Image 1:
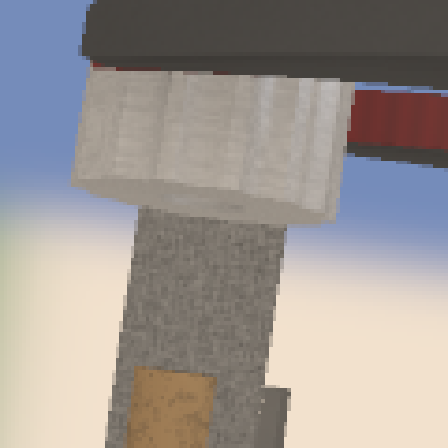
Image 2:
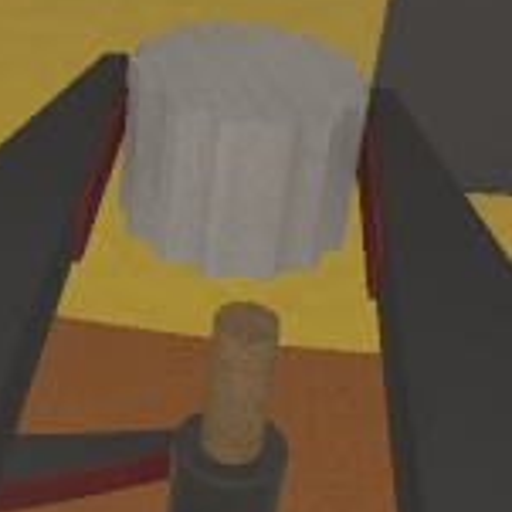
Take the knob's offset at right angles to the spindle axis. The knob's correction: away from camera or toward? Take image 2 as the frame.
Away from the camera.
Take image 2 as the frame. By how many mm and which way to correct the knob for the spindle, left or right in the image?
3.5 mm right
